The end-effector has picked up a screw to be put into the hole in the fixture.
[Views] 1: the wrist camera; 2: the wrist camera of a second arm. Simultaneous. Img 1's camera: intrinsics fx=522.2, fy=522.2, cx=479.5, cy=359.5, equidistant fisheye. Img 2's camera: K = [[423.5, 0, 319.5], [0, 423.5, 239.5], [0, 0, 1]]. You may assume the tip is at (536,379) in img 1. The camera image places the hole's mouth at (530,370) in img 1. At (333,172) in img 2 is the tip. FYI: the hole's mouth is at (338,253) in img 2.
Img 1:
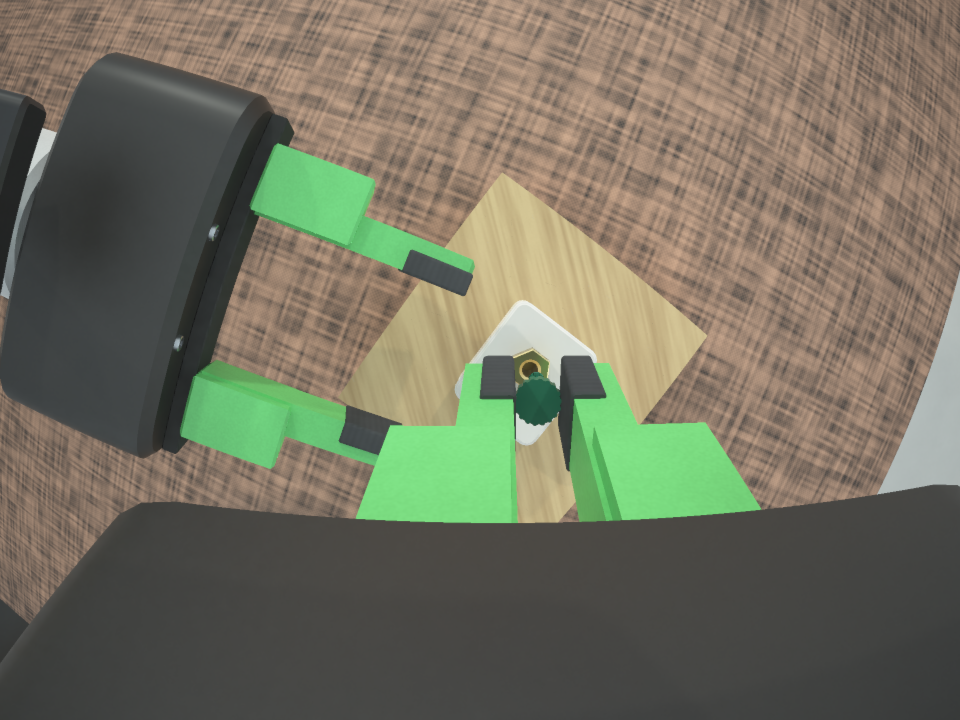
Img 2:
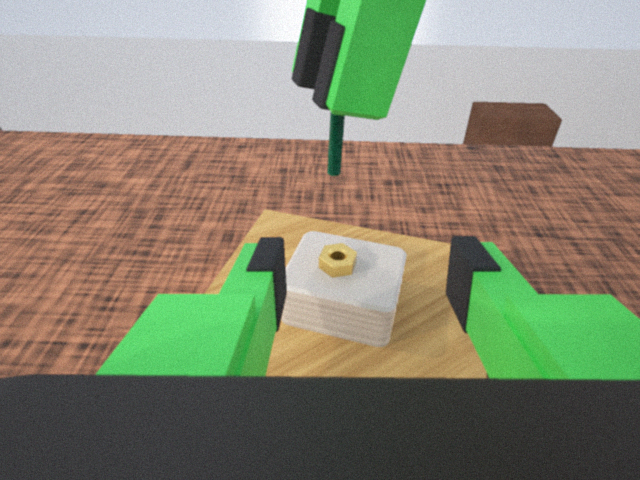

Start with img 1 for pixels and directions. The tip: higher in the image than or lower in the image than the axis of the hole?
Higher
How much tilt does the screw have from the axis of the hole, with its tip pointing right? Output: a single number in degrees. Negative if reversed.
+3
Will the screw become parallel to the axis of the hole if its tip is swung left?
Yes
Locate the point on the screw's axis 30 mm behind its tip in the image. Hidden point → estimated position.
(537,400)
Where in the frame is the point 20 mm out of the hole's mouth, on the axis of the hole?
(533,379)
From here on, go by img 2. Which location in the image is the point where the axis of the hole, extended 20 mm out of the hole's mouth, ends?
(340,214)
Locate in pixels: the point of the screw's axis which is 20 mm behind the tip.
(337,119)
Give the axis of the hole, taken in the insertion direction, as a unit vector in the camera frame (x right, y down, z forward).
[-0.01, 0.79, 0.62]
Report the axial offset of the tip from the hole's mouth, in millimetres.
38 mm
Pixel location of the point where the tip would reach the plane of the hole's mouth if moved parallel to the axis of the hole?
(330,255)
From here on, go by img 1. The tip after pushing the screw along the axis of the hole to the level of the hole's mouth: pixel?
(529,361)
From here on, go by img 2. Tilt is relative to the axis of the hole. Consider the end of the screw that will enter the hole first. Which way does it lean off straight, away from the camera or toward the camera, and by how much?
Away from the camera, 3°
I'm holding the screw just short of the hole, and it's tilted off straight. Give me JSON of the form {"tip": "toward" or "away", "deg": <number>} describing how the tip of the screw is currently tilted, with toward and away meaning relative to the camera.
{"tip": "away", "deg": 3}
